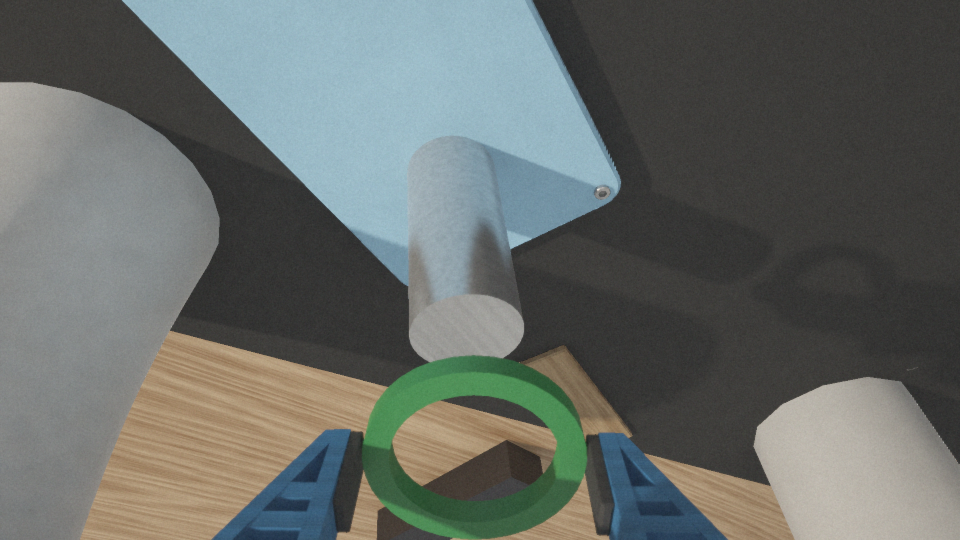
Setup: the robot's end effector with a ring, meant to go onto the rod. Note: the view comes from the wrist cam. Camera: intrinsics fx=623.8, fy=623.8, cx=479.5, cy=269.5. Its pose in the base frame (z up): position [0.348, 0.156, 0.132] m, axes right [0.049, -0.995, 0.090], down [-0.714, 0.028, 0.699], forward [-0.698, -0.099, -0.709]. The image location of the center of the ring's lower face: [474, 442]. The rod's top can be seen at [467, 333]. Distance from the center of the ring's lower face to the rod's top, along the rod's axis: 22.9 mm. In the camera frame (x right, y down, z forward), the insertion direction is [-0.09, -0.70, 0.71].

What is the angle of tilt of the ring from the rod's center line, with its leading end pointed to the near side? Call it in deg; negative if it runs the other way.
-17

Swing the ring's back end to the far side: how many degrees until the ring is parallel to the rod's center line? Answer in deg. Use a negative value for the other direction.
17

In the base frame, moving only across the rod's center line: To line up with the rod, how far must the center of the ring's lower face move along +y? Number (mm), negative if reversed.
-0.6

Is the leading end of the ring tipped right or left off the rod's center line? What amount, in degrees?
right, 4 deg

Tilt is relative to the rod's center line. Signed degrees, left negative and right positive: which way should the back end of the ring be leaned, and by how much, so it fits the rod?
+4°

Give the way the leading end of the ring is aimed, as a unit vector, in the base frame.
[-0.28, -0.10, -0.95]

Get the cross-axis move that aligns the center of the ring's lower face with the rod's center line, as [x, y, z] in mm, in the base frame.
[-0.9, -0.6, 0.0]
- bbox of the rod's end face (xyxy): [409, 294, 524, 368]
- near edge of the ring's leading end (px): [468, 354]
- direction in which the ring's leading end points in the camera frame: [0.00, -0.47, 0.88]
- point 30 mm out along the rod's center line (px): [482, 488]
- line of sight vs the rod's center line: 51 deg
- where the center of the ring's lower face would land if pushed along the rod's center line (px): [464, 330]
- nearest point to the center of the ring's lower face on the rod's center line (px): [478, 445]
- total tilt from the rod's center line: 18 deg
